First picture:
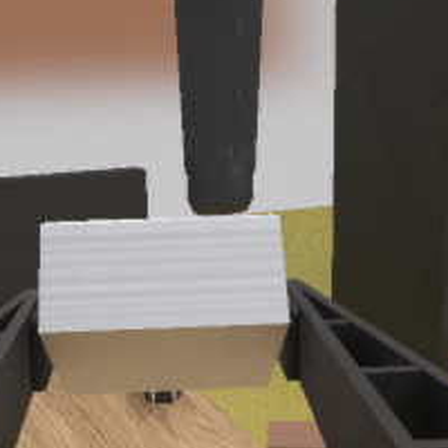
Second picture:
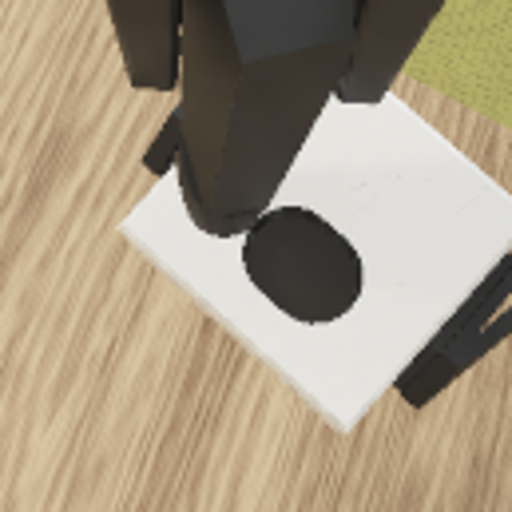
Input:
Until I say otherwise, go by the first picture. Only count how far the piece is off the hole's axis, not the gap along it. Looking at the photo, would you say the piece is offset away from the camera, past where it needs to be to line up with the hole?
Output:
Yes
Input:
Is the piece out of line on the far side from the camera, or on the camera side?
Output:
On the far side from the camera, 1.3 mm.
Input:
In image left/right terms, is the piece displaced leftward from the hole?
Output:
No
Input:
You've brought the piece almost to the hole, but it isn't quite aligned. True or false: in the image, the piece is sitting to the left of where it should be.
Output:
False
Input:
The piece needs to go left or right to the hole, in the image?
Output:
Left
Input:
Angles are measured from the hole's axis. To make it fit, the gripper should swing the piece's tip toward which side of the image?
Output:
Right
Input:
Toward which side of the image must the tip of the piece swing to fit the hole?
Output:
Right
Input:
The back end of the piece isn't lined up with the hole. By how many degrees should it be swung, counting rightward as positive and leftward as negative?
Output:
-2.8°
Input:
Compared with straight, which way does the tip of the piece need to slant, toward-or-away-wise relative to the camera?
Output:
Toward the camera
